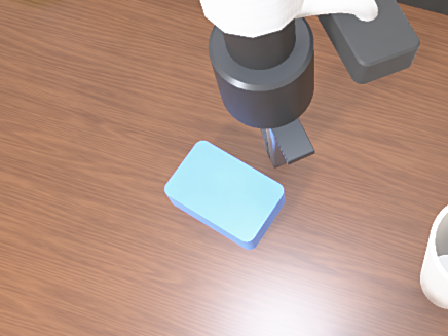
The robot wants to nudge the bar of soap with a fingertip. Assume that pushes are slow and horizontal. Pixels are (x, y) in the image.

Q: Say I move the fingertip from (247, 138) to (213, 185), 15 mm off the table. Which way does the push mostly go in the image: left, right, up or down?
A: down

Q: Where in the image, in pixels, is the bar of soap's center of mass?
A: (226, 194)

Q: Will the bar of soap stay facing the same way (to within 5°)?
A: No.
